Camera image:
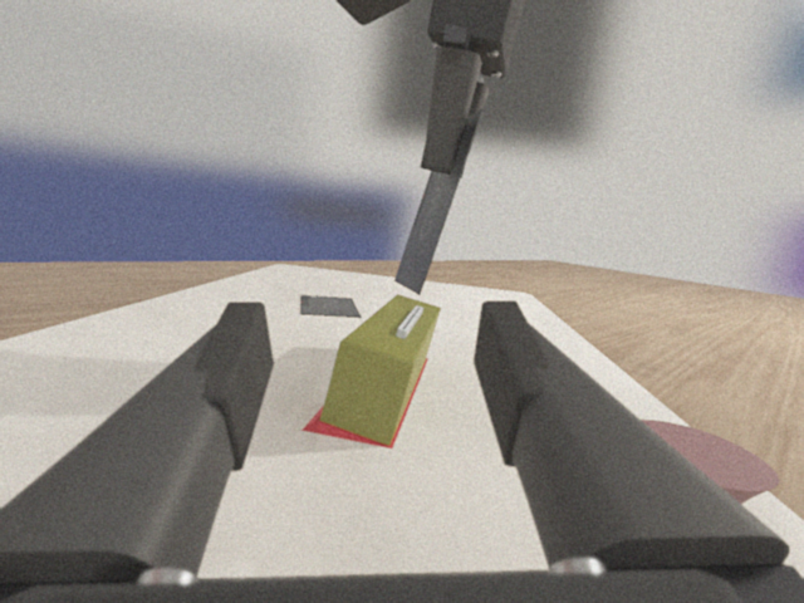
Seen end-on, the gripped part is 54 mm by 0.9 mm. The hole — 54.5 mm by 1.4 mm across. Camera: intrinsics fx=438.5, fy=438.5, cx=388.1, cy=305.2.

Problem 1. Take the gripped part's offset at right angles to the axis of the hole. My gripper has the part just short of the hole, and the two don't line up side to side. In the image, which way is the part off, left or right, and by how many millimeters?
Left, 7.5 mm
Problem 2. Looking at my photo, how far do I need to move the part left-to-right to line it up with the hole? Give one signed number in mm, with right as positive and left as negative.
+7.5 mm
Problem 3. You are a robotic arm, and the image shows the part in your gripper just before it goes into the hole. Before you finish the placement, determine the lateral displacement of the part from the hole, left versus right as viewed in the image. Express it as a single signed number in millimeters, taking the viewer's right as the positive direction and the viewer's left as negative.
-7.5 mm
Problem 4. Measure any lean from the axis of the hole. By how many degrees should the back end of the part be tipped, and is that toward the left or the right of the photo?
3°, toward the left.
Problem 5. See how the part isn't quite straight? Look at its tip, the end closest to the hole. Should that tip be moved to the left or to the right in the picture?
Right
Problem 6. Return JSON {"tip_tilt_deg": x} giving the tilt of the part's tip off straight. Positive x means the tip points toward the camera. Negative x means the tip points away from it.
{"tip_tilt_deg": 8}
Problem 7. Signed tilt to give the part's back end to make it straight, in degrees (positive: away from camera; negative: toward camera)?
-8°
